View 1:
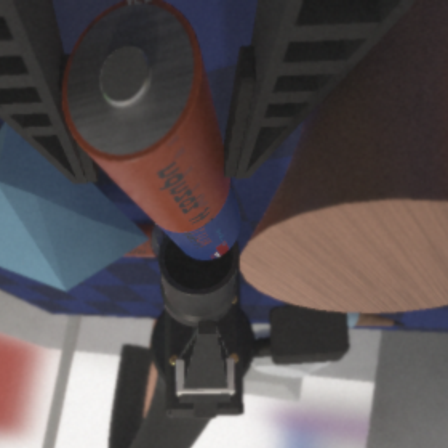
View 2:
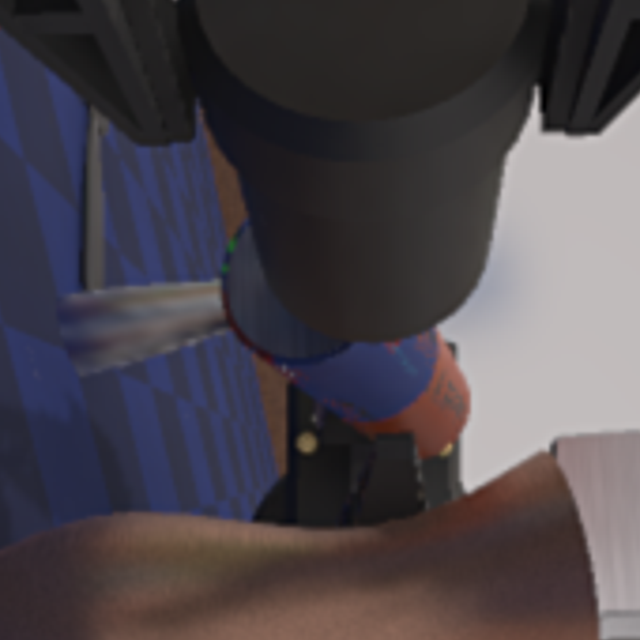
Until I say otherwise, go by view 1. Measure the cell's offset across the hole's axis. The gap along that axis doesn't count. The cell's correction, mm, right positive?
-2.4 mm

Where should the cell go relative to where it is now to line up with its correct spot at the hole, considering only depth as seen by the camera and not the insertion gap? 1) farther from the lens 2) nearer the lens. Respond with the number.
2

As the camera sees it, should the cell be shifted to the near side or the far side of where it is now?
the near side

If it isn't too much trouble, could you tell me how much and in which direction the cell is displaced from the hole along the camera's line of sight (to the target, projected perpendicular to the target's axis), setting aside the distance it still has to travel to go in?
8.6 mm away from the camera

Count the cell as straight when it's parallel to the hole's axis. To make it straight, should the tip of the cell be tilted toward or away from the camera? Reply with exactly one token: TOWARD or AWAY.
TOWARD

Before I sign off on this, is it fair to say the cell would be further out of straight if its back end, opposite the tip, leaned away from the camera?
No

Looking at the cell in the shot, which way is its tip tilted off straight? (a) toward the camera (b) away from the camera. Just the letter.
b

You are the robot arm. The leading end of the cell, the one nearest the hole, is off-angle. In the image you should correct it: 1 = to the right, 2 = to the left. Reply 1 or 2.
2

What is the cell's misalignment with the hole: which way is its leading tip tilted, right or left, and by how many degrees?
Right, 10.3 degrees
